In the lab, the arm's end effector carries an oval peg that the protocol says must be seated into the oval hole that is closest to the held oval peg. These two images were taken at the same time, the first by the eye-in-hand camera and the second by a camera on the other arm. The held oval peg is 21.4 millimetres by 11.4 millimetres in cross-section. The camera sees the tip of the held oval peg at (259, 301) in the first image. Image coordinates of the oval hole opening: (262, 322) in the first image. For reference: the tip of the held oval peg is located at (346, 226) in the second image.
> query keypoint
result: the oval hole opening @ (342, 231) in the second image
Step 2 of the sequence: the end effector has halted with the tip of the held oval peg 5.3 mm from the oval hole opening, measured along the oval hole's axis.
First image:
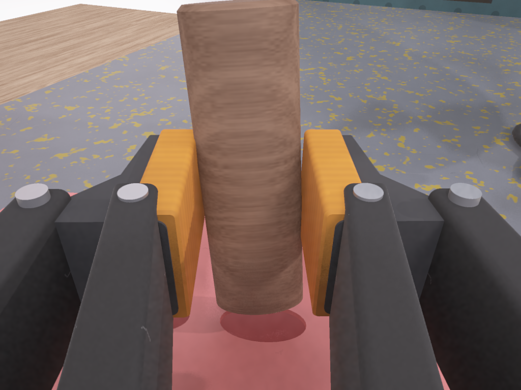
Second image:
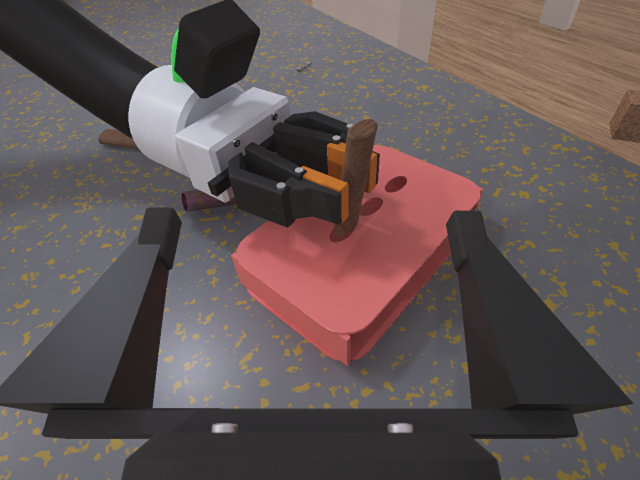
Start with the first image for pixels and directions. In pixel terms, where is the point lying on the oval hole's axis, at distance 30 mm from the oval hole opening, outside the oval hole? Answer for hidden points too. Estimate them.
(264, 228)

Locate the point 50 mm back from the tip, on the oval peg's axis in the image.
(244, 102)

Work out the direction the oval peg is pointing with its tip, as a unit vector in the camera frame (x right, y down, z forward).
[0.06, 0.89, 0.46]

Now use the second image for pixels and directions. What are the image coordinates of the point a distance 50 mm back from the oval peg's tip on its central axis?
(357, 158)

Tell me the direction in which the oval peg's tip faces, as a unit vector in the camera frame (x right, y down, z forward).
[-0.07, 0.68, 0.73]

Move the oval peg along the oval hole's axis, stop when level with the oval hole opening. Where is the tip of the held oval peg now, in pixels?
(346, 232)

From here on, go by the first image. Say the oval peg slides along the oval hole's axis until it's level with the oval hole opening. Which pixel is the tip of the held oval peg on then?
(259, 315)

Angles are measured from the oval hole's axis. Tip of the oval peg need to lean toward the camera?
No

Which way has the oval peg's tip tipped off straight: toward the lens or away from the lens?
Toward the lens, by 6°.

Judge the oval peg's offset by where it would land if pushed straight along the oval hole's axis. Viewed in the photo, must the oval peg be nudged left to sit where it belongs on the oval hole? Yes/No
No

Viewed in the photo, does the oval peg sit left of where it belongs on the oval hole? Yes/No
Yes

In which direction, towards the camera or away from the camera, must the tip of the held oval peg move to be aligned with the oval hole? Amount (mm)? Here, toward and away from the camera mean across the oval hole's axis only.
towards, 2.1 mm

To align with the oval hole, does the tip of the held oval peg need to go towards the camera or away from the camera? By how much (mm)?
towards, 2.1 mm

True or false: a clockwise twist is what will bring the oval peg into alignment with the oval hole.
True

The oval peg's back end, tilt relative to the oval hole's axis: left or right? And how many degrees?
left, 4°

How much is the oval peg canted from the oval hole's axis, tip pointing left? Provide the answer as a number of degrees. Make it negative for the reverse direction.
-4
